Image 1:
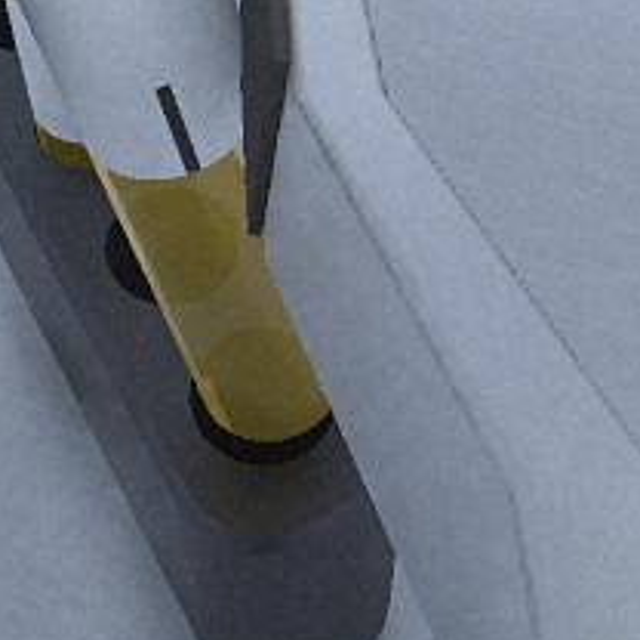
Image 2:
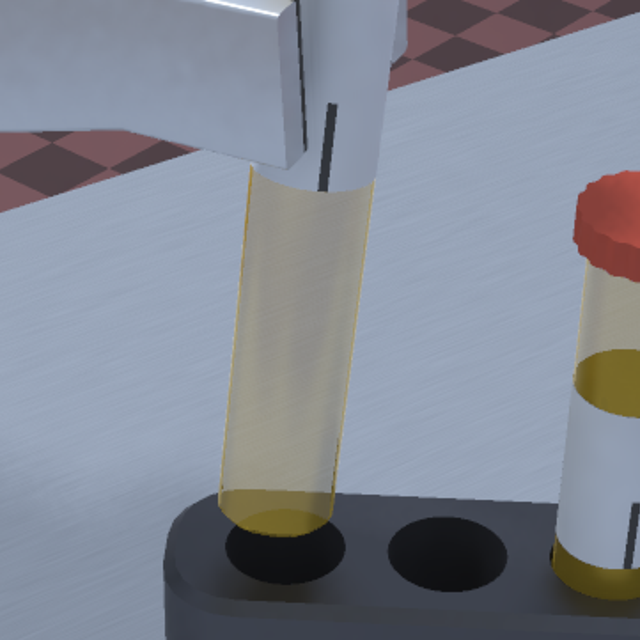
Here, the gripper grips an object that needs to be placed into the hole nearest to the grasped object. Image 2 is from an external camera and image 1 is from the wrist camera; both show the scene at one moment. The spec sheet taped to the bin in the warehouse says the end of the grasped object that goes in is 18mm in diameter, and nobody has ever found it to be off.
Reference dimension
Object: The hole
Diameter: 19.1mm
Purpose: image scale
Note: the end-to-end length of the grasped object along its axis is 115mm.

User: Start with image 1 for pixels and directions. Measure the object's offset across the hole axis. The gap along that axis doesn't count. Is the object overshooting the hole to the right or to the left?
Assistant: right
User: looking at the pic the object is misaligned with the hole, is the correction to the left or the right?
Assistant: to the left
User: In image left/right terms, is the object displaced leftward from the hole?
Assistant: No
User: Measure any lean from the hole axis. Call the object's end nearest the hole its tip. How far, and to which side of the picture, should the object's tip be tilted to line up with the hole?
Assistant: 9° to the left
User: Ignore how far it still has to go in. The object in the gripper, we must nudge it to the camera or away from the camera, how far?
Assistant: Away from the camera, 1.3 mm.
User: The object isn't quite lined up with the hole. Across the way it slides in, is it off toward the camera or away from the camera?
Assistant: toward
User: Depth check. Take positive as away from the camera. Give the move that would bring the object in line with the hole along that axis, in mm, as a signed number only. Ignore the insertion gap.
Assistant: +1.3
